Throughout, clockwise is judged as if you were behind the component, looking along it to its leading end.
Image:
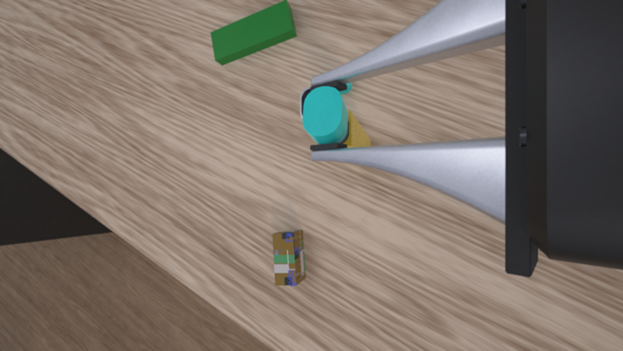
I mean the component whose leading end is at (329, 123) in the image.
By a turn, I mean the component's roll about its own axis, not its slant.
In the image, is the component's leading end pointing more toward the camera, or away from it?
Away
